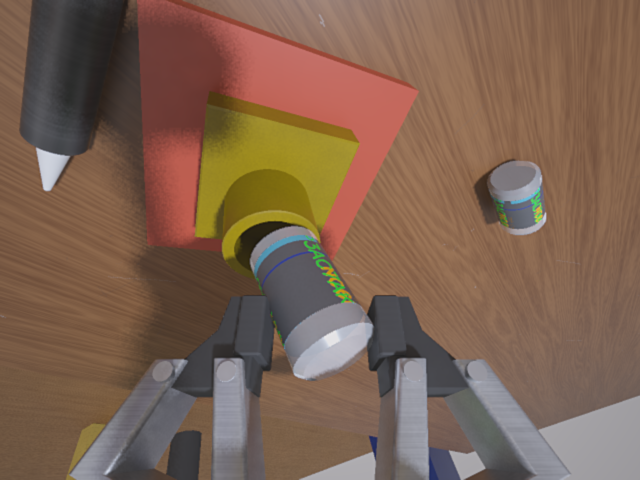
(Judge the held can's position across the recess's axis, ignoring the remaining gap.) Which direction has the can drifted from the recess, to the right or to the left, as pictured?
It has drifted to the right.
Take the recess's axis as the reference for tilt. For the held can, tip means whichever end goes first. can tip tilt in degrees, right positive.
-14
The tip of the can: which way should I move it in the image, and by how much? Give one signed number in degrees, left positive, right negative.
-14°
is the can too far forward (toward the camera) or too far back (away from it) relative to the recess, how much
too far forward, 1.7 mm
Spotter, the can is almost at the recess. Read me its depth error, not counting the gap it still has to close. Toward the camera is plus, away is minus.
+1.7 mm
